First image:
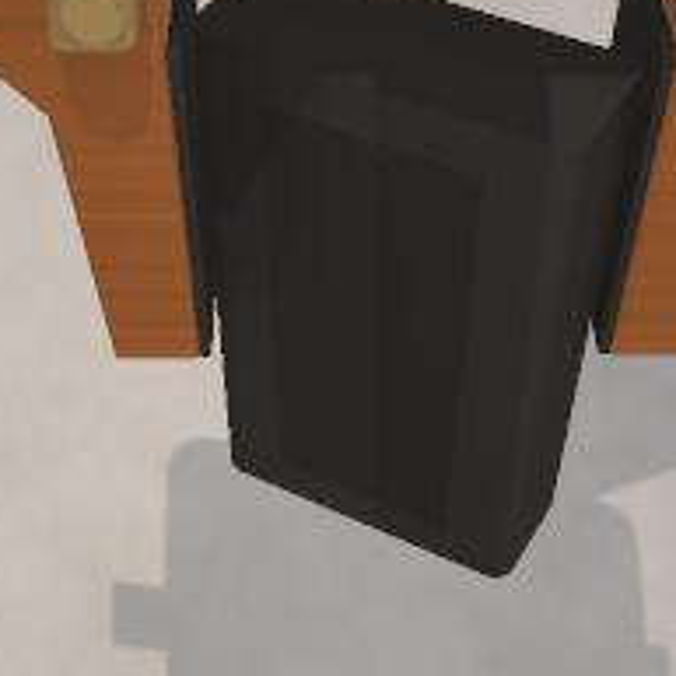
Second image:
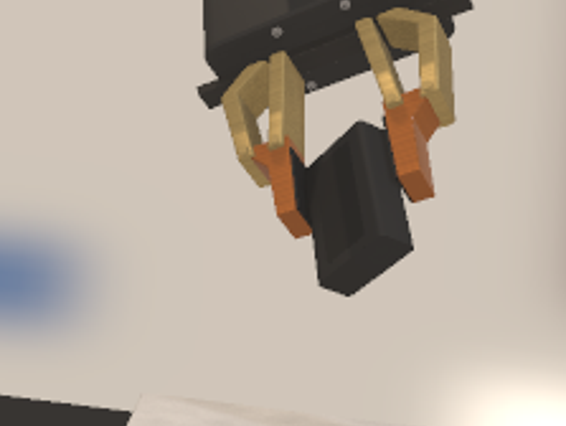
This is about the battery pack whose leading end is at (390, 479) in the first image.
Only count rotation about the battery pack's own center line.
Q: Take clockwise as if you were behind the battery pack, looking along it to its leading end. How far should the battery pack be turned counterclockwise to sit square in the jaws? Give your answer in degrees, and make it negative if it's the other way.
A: 30
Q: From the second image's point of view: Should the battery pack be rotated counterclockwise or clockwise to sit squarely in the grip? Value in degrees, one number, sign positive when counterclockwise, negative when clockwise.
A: -30
